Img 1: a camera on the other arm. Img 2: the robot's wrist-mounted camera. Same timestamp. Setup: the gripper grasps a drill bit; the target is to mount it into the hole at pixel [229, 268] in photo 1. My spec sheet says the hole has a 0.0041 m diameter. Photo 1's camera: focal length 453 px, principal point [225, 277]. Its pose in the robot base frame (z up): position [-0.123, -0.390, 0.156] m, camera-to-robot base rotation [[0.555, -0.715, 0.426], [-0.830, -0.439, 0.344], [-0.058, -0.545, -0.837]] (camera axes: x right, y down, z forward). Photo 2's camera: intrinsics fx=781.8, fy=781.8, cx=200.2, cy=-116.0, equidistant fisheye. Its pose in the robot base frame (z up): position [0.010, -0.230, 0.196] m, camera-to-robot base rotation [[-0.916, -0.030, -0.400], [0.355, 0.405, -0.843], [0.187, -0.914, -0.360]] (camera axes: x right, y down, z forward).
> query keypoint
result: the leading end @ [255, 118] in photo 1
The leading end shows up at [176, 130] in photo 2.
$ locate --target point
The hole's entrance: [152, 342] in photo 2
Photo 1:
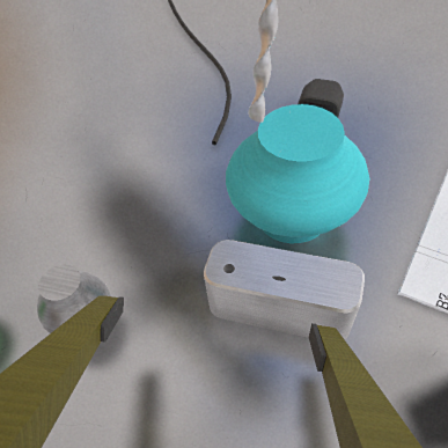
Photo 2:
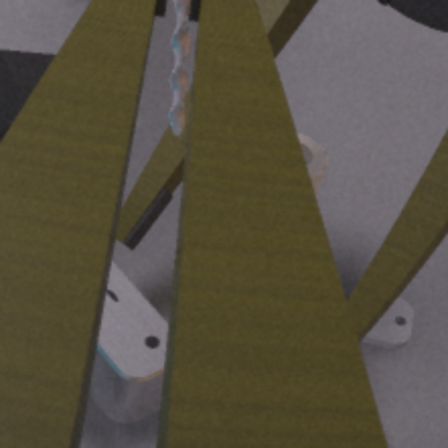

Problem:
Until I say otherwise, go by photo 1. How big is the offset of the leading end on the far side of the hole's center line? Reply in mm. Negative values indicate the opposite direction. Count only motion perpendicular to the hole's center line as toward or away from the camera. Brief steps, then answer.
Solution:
Photo 1: leading end at [255, 118], hole at [229, 268]
Photo 2: leading end at [176, 130], hole at [152, 342]
Let g be the gap along the axis, d the offset away from photo 1's camera, and s the offset to the right in photo 1
s ≈ 9.3 mm
In photo 1 it looks 33.1 mm out along the axis: 0.56 g + 0.82 d - 0.04 s = 33.1
In photo 2 it looks 44.5 mm out along the axis: 0.58 g - 0.74 d + 0.34 s = 44.5
Solving: g = 65.9 mm, d = -4.2 mm
Final answer: -4.2

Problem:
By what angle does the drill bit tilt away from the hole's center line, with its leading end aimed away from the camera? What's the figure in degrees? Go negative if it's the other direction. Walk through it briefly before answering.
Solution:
Leading end at [255, 118]
20 mm back along its center line: [267, 26]
If it were straight, that would be at [255, 29]
The difference has a component of 3.6 px further from the camera
At about 2.85 px/mm, that's 3.6 / 2.85 = 1.3 mm
Its top leans asin(1.3 / 20) = 4° that way, so its leading end points nearer to the camera
Final answer: -4

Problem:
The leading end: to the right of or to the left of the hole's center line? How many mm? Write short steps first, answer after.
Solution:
Leading end at [255, 118], hole at [229, 268]
Gap along the axis ≈ 65.8 mm
Pushed straight in, it lands at [256, 277]
Its miss has a component of 26.7 px to the right
Scale that way ≈ 2.86 px/mm
Offset = 26.7 / 2.86 = 9.3 mm
Final answer: 9.3 mm right

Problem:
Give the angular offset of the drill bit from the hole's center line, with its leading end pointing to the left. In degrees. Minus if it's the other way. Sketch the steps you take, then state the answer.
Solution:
Leading end at [255, 118]
20 mm back along its center line: [267, 26]
If it were straight, that would be at [255, 29]
The difference has a component of 12.6 px to the right
At about 5.3 px/mm, that's 12.6 / 5.3 = 2.4 mm
Its top leans asin(2.4 / 20) = 7° that way, so its leading end points to the left
Final answer: +7
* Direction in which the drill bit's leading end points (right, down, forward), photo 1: [-0.06, 0.60, 0.80]
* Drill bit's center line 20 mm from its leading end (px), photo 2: [180, 52]
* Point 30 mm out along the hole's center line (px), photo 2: [171, 271]
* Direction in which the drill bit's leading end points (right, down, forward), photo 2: [-0.05, 0.93, 0.35]
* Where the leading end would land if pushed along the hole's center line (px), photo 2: [133, 313]

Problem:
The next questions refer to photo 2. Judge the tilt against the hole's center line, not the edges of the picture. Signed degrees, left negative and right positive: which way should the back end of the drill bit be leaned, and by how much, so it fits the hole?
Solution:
+8°

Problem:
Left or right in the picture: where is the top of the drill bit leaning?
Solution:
Left
